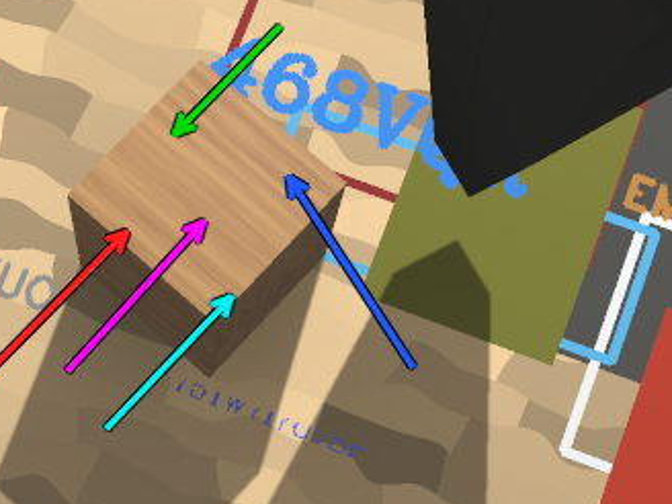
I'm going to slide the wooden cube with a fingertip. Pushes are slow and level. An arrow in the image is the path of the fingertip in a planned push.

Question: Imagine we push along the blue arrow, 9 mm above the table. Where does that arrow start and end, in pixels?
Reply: From (412, 366) to (289, 178)

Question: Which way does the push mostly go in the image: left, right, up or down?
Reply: up

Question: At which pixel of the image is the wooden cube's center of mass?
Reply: (204, 226)

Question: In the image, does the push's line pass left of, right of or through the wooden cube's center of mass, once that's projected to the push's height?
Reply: Right of it

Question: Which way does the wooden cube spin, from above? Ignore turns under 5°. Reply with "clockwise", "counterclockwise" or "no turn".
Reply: counterclockwise
